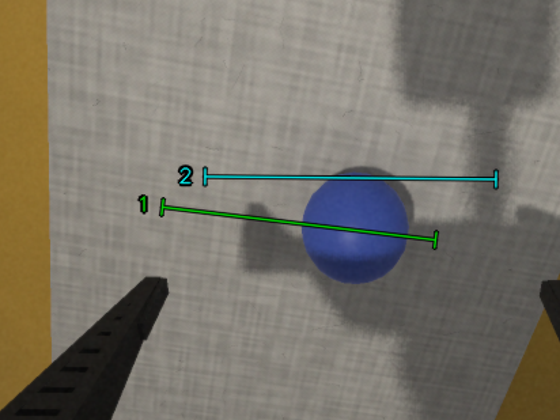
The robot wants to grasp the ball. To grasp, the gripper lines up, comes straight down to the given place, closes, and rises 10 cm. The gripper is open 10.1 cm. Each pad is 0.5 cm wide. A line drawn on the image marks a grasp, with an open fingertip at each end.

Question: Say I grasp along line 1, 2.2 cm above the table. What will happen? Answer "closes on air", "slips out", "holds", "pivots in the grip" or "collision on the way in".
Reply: holds
